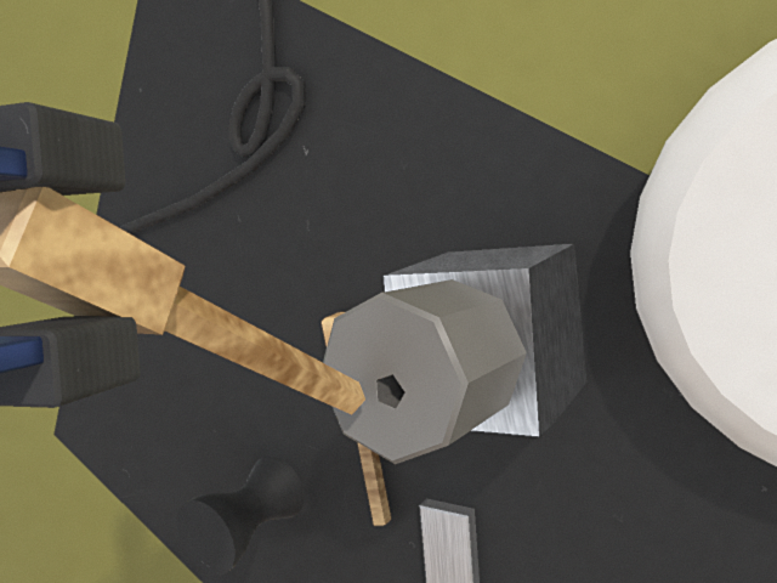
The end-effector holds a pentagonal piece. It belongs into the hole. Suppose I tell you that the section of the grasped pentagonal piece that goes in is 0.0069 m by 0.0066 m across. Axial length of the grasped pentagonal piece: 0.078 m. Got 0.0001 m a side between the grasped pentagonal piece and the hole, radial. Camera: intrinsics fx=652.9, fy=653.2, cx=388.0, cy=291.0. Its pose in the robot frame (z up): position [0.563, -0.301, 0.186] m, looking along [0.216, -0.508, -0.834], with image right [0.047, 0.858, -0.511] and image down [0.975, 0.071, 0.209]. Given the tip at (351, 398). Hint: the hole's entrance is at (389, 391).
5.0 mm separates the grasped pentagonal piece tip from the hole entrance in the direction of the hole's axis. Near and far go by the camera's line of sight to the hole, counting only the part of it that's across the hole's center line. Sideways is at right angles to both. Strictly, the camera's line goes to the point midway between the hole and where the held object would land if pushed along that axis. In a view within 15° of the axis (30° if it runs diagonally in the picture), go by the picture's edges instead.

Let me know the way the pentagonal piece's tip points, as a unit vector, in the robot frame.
[0.57, 0.03, -0.82]

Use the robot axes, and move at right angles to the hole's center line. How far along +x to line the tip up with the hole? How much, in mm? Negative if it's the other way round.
-1.2

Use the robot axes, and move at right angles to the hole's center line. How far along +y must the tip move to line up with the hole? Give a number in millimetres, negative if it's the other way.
6.2
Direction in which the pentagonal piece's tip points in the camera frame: [0.47, 0.38, 0.79]
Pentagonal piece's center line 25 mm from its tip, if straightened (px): (269, 431)

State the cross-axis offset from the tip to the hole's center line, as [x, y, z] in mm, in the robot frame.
[-1.2, 6.2, -0.1]

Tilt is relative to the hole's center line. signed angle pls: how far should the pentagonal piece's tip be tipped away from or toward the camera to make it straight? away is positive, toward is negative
-13°

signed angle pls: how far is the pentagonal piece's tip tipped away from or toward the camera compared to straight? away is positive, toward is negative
+13°

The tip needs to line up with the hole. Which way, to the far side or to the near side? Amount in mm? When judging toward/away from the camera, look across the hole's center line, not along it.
Near side, 6.0 mm

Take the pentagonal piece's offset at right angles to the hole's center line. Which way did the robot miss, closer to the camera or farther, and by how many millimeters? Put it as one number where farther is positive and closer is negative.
+6.0 mm
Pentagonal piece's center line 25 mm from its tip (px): (277, 362)
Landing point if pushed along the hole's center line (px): (364, 392)

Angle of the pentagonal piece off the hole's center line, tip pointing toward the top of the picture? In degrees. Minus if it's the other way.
-25

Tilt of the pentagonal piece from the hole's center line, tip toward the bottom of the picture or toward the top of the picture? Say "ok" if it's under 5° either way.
Down

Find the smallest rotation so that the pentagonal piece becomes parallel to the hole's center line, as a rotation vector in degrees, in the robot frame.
[-1, 28, 0]
